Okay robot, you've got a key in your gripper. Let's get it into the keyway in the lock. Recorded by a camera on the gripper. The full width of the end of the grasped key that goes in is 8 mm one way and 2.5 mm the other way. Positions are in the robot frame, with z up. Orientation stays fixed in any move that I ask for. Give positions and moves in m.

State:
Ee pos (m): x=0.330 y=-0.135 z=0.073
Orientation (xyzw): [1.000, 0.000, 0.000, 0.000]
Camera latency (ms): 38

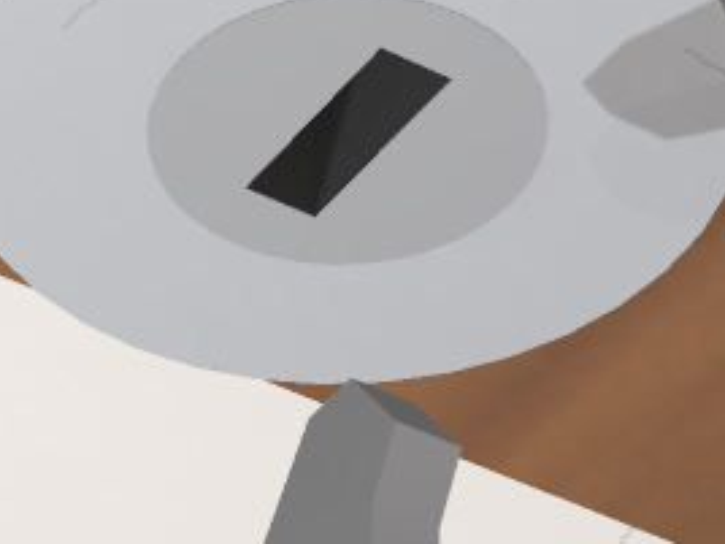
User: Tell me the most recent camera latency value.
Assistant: 38 ms

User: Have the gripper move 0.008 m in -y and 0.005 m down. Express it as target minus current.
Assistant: x=0.000 y=-0.008 z=-0.005

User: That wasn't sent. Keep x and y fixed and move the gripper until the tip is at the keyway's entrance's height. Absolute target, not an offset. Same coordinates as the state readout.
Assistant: x=0.330 y=-0.135 z=0.062
